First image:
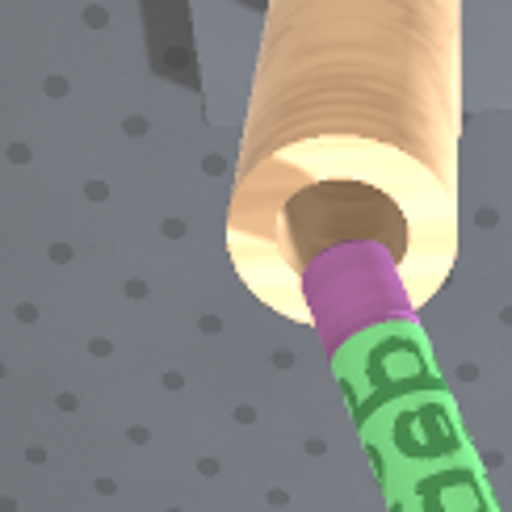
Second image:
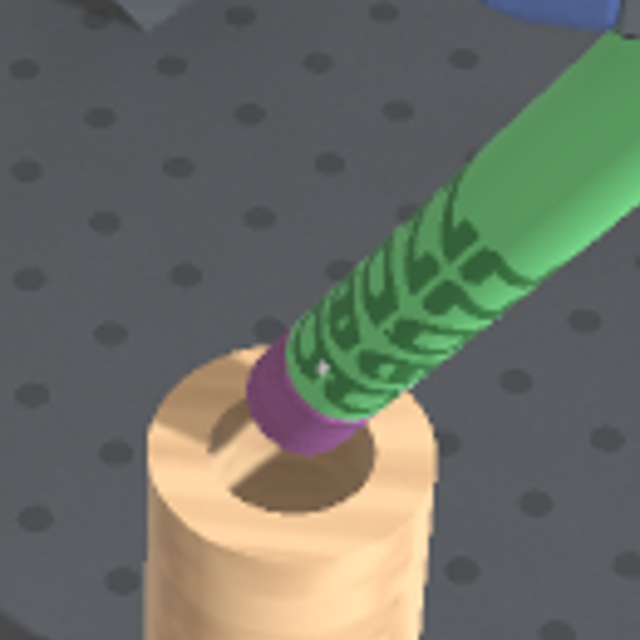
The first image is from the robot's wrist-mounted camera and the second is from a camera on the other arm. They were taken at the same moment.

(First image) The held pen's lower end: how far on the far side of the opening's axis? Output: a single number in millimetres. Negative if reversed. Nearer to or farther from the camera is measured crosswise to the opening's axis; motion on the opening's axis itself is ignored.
-0.4

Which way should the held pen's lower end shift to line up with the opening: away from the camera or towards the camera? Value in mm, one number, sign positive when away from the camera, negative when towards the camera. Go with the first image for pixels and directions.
0.4

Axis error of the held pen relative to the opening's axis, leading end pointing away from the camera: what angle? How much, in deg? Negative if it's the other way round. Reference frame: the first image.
-20

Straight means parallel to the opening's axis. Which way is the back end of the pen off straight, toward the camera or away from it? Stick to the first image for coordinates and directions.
Away from the camera, by 20°.

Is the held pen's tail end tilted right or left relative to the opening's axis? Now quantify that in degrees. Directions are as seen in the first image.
23 degrees right

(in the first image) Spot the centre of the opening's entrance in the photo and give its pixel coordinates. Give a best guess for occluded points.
(342, 235)

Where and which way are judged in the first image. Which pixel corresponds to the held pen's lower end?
(341, 262)

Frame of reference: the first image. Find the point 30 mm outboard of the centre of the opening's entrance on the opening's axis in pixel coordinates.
(322, 452)

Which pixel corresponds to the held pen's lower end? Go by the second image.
(298, 401)

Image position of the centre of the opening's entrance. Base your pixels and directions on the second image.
(291, 450)

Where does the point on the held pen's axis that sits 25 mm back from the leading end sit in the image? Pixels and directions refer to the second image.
(426, 290)

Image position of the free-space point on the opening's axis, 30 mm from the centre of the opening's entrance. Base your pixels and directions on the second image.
(308, 142)

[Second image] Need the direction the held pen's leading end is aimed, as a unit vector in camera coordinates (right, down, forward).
[-0.30, 0.32, 0.90]

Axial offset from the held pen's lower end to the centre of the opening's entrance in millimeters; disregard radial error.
4.8 mm

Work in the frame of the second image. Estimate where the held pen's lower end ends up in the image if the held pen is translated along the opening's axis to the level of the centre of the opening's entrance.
(295, 446)

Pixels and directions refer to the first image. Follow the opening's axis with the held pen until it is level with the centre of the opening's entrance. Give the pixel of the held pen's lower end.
(344, 231)

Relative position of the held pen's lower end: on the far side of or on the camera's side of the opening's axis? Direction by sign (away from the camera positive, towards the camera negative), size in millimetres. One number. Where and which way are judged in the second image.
0.3
